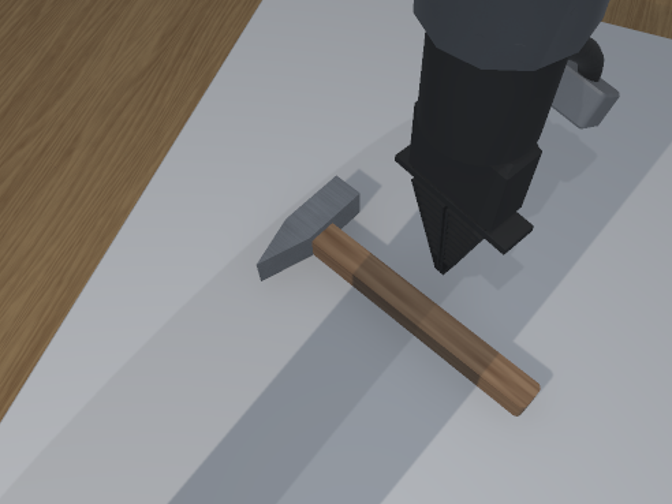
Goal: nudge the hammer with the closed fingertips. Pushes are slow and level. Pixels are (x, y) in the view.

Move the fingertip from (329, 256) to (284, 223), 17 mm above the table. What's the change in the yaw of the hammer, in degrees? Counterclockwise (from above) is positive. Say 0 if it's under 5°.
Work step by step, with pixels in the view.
In the view, it goes mostly left.
The center of mass is at (325, 234). Projected to the push's height, it's at (325, 229).
The push's line passes below the center of mass.
Pushing left, below the center of mass, turns it clockwise.
Answer: -22
